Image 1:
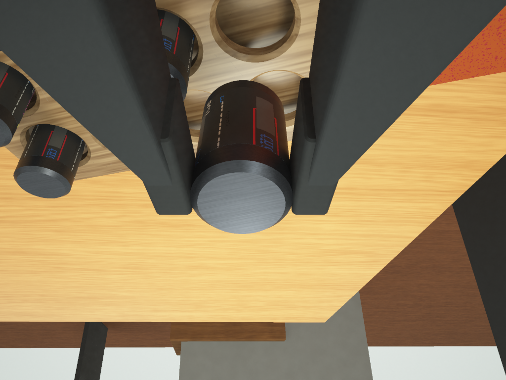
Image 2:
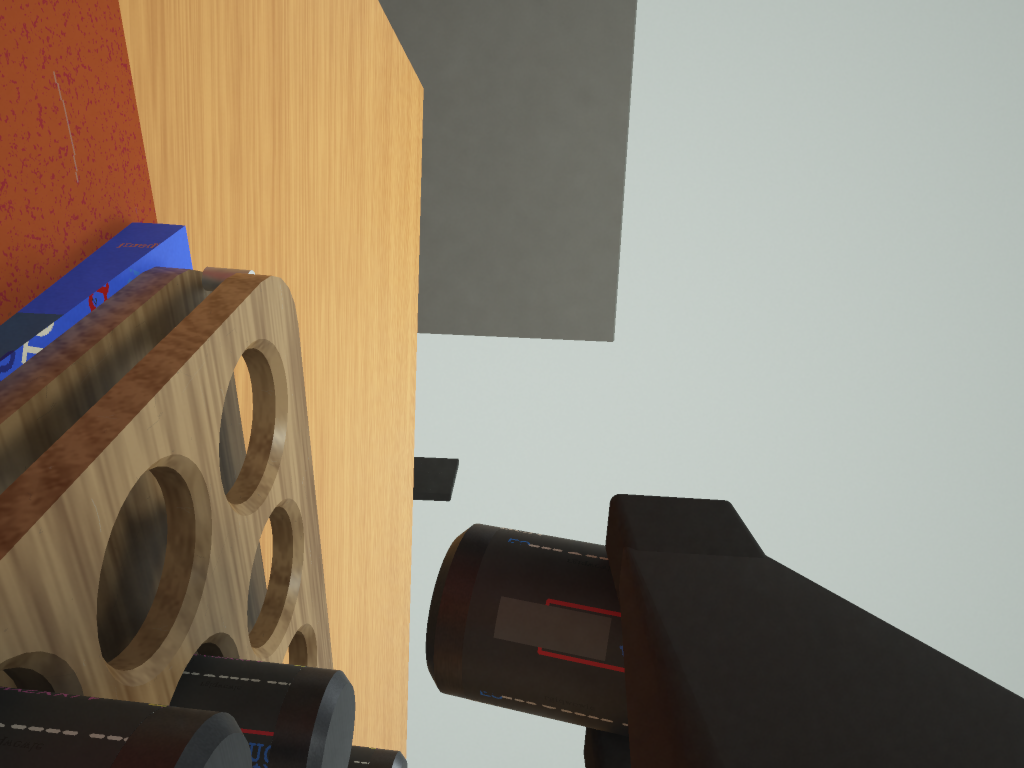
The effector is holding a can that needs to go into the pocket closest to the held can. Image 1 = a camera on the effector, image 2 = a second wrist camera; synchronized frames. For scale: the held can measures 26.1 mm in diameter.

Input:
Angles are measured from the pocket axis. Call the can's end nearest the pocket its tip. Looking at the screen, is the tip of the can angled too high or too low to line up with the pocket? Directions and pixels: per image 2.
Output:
Too high

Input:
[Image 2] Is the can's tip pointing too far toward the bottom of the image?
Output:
No

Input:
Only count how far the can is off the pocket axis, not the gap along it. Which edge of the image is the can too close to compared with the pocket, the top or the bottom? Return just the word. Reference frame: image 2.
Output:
bottom

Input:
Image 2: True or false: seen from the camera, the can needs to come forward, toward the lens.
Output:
True

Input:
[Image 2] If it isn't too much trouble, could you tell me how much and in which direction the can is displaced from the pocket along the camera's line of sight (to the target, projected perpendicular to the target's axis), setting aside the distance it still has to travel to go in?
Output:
5 mm away from the camera

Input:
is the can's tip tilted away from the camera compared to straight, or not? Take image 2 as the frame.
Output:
yes

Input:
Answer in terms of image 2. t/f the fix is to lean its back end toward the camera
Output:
false
